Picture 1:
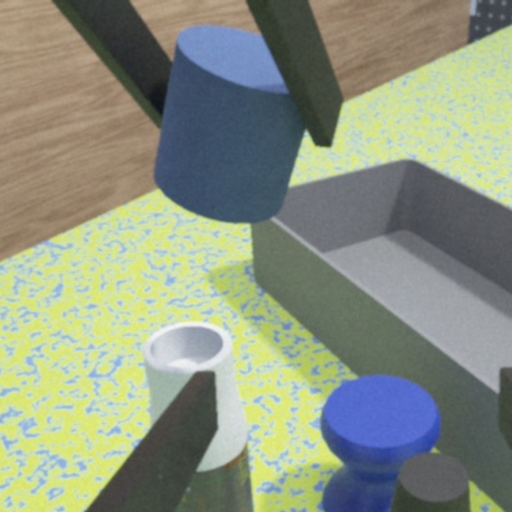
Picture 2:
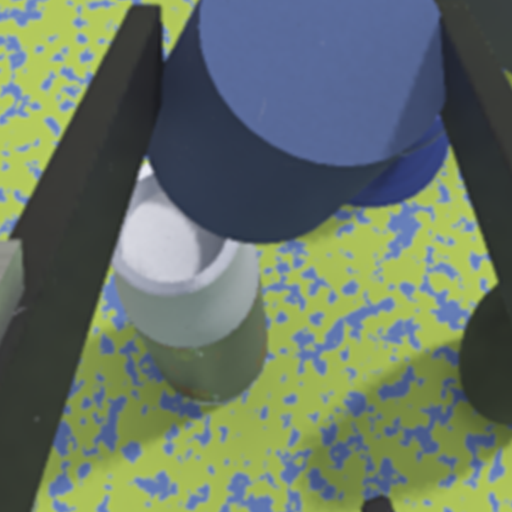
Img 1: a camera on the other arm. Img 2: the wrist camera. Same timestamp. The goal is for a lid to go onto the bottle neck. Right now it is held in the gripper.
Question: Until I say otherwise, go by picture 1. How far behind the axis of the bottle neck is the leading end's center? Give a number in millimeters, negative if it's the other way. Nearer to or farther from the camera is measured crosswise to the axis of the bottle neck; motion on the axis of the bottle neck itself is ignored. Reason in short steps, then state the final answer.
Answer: Picture 1: leading end at (219, 187), bottle neck at (187, 345)
Picture 2: leading end at (252, 134), bottle neck at (171, 224)
Let g be the gap along the axis, d the offset away from picture 1's camera, and s the offset to the right in picture 1
s ≈ 12.0 mm
In picture 1 it looks 33.6 mm out along the axis: 0.83 g + 0.56 d - 0.02 s = 33.6
In picture 2 it looks 7.1 mm out along the axis: 0.3 g + 0.94 d + 0.15 s = 7.1
Solving: g = 47.1 mm, d = -9.4 mm
So: -9.4
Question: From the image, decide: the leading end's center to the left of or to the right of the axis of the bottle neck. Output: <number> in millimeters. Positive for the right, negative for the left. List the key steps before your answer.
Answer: Leading end at (219, 187), bottle neck at (187, 345)
Gap along the axis ≈ 47.3 mm
Pushed straight on, it lands at (236, 360)
Its miss has a component of 46.8 px to the right
Scale that way ≈ 3.91 px/mm
Offset = 46.8 / 3.91 = 12.0 mm
So: 12.0
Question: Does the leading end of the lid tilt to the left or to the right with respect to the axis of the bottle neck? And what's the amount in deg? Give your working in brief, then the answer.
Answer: Leading end at (219, 187)
20 mm back along its center line: (239, 103)
If it were straight, that would be at (210, 95)
The difference has a component of 27.5 px to the right
At about 4.91 px/mm, that's 27.5 / 4.91 = 5.6 mm
Its upper end leans asin(5.6 / 20) = 16° that way, so its leading end points to the left
So: left, 16°
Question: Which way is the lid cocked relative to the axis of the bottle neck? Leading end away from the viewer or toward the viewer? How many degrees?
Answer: away, 9°
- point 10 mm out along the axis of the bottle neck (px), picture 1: (182, 313)
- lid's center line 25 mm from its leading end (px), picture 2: (314, 55)
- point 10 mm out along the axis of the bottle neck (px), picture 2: (165, 205)
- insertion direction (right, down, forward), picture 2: [0.03, 0.50, 0.87]
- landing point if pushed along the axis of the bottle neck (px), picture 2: (263, 238)
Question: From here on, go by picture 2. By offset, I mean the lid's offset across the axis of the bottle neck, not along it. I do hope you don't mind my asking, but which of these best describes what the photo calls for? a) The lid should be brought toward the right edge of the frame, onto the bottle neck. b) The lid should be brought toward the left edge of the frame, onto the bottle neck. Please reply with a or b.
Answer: b
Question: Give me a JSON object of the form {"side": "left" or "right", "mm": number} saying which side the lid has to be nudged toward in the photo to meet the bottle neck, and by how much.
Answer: {"side": "left", "mm": 14.2}
